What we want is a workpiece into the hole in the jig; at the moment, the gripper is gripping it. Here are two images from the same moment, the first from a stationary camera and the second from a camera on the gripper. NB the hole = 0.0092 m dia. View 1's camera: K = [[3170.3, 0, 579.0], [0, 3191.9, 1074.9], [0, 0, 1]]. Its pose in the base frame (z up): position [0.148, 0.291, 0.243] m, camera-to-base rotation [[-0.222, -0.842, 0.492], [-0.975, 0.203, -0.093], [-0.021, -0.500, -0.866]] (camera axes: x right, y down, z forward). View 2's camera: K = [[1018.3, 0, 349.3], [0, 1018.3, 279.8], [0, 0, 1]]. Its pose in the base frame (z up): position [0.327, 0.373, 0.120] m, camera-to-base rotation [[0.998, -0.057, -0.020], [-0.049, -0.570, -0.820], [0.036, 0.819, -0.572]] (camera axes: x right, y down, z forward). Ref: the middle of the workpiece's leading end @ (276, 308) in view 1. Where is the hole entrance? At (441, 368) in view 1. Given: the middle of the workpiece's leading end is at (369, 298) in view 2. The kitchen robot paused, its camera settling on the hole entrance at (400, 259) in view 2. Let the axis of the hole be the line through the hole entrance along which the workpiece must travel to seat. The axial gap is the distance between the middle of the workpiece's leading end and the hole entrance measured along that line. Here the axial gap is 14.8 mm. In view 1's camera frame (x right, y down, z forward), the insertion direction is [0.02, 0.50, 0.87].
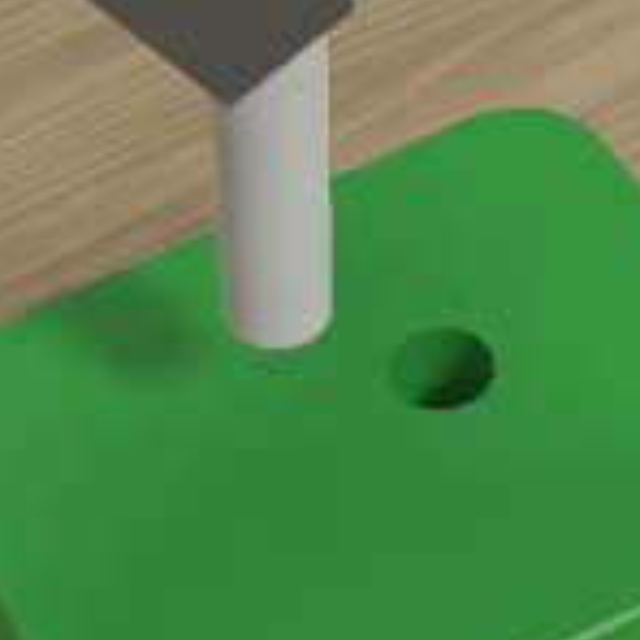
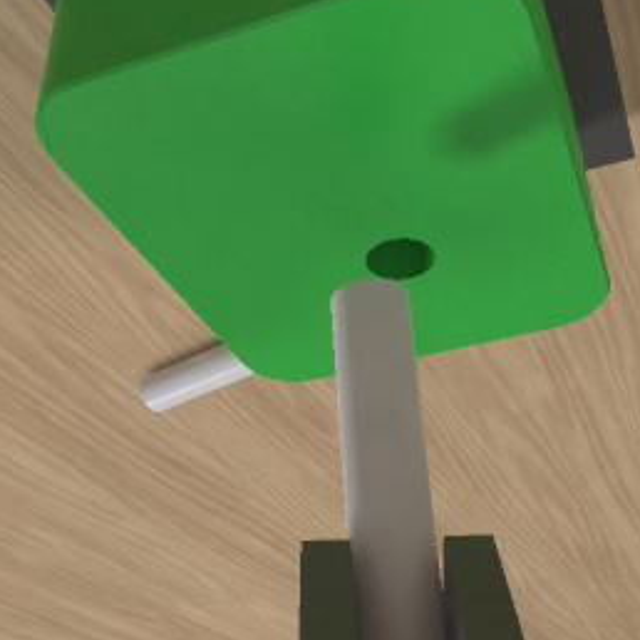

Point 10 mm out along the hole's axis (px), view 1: (434, 282)
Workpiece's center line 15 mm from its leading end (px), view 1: (270, 159)
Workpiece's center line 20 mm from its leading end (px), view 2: (385, 470)
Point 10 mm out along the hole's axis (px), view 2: (405, 324)
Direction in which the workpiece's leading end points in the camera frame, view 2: [-0.07, -0.86, 0.50]
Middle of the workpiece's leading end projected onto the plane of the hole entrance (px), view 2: (364, 196)
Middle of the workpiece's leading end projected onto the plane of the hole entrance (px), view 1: (294, 435)
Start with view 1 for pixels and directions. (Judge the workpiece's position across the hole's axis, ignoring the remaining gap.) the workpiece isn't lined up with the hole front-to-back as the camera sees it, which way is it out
forward, toward the camera
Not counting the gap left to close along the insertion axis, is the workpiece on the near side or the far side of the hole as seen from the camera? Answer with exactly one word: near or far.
near
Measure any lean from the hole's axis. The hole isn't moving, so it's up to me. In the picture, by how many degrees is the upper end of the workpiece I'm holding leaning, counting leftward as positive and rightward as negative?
-5°
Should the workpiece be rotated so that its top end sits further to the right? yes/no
no
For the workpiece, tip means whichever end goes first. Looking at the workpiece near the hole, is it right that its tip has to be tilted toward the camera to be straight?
No
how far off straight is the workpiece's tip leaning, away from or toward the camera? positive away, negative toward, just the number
-2°
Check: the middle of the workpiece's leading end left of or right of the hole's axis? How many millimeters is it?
12.8 mm left
